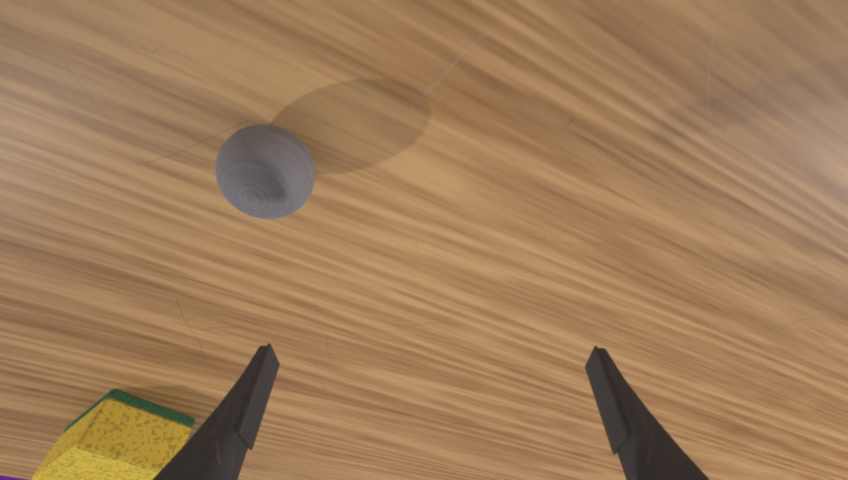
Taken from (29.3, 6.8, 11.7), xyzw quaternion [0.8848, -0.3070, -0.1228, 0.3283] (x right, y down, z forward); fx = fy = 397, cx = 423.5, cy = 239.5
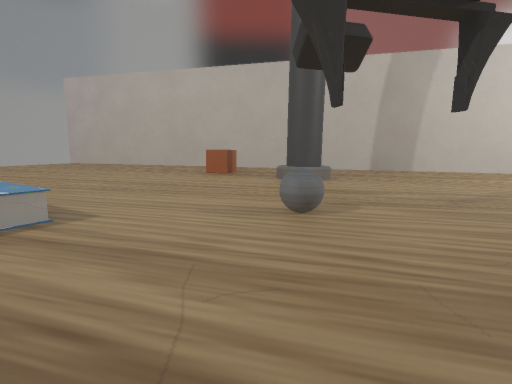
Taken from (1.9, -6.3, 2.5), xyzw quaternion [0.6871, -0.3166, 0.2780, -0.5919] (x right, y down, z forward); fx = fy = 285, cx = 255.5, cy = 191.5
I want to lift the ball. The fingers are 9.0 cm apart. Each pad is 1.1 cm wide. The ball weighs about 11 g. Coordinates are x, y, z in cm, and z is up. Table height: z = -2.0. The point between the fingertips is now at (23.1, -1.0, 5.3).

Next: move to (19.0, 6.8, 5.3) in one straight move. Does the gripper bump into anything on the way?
No

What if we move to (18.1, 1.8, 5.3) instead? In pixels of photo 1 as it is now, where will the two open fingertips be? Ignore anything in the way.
(97, 368) and (390, 371)
